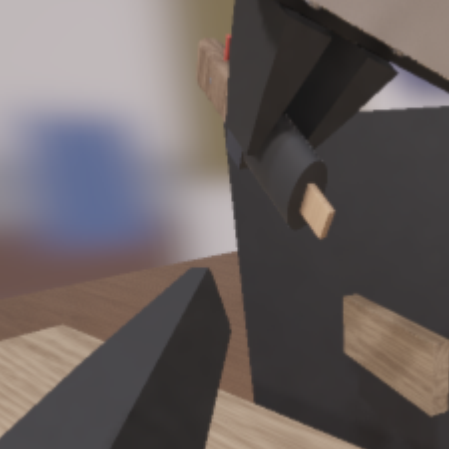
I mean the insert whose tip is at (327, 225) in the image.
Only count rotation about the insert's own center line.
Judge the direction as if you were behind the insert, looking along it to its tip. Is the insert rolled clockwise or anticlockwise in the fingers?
Clockwise

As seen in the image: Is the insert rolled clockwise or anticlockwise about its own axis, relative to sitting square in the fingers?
Anticlockwise

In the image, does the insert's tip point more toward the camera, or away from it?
Toward
